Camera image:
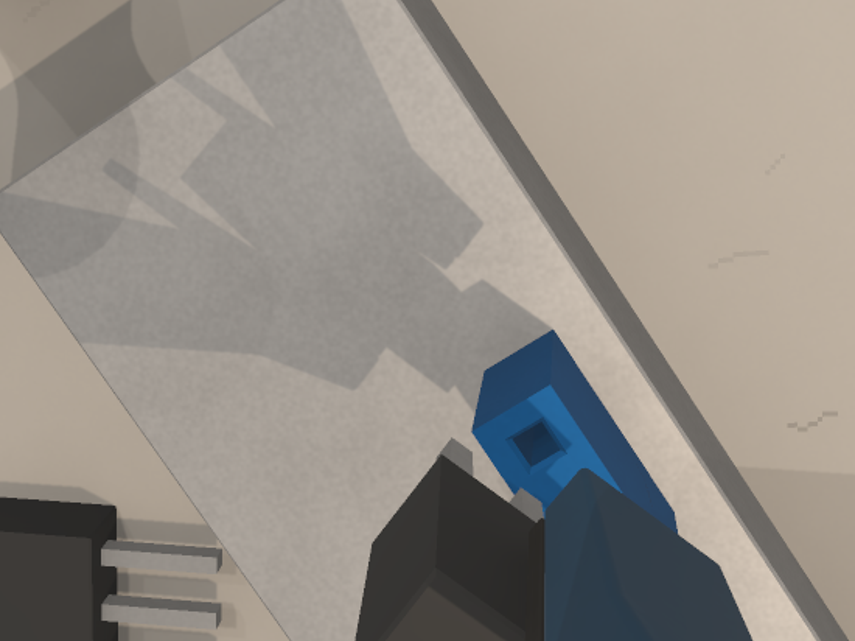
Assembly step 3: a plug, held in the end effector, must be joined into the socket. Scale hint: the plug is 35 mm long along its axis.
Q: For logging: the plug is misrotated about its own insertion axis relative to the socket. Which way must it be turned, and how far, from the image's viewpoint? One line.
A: clockwise 19.6 degrees

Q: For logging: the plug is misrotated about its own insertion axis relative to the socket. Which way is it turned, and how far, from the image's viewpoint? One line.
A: counterclockwise 19.6 degrees

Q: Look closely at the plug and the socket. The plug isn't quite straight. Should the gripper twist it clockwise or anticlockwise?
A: clockwise

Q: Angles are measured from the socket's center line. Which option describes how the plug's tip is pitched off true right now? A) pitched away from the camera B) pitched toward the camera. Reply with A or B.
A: A

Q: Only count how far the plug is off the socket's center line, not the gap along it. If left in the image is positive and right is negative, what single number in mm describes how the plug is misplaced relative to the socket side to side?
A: +5.5 mm

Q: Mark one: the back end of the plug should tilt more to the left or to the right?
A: left

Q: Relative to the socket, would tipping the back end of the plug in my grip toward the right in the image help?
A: No

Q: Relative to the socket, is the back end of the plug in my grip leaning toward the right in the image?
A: Yes

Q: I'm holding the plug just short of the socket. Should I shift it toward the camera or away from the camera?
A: I should shift it away from the camera.

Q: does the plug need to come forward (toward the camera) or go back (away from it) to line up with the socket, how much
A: back, 3.3 mm
